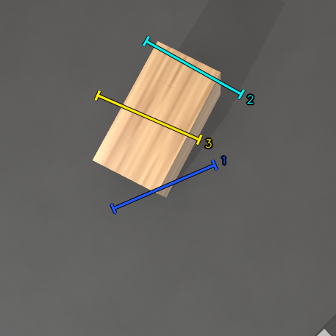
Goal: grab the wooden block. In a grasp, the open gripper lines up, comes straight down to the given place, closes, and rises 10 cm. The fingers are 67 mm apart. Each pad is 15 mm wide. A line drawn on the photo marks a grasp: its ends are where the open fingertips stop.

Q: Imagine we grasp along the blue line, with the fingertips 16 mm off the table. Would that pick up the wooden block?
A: No.
